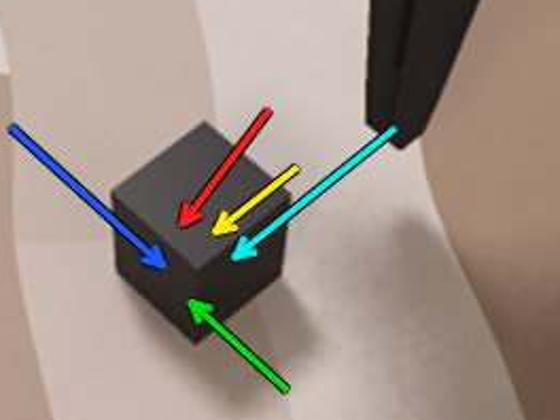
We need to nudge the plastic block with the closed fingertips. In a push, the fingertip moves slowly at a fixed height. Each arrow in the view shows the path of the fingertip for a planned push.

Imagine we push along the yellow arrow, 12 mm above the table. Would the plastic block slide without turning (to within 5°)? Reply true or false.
true
